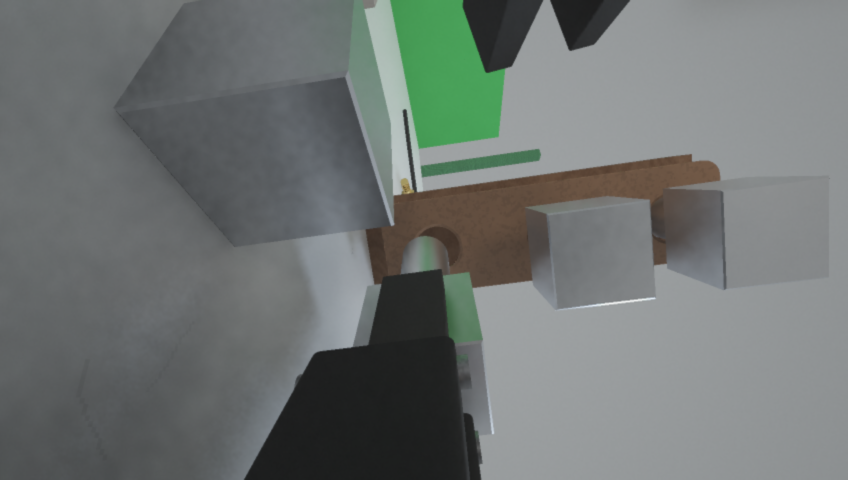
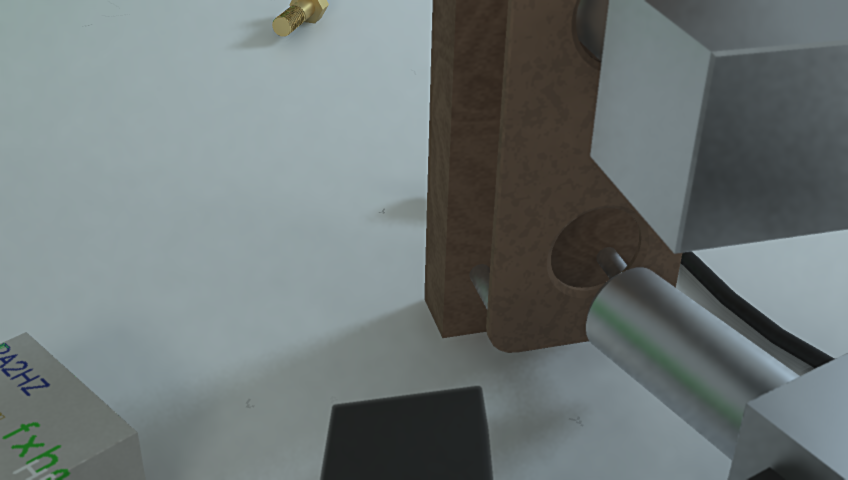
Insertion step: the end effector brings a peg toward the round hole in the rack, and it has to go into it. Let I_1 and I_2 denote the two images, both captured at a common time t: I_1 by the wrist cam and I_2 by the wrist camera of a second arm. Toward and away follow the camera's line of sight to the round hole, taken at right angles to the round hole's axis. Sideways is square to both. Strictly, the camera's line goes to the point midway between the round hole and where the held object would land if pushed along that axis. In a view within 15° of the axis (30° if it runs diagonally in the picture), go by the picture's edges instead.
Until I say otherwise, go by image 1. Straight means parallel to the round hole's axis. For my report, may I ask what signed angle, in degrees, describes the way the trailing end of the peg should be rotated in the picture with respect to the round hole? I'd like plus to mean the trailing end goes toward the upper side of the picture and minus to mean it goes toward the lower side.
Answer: +17°

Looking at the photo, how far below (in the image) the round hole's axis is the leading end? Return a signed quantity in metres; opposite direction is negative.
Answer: 0.0003

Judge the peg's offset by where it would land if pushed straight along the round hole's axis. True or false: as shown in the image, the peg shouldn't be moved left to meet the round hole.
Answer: True

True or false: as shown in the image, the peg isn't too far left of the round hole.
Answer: False
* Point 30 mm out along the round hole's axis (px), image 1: (436, 263)
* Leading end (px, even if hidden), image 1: (425, 254)
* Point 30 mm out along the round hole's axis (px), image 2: (665, 341)
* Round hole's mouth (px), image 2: (598, 252)
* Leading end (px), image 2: (616, 303)
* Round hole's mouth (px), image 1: (437, 249)
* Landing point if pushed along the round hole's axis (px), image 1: (426, 249)
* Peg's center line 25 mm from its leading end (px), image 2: (708, 374)

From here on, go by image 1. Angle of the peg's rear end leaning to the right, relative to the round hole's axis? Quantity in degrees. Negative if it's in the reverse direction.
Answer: 2
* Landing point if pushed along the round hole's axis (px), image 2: (594, 273)
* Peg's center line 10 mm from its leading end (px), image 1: (425, 266)
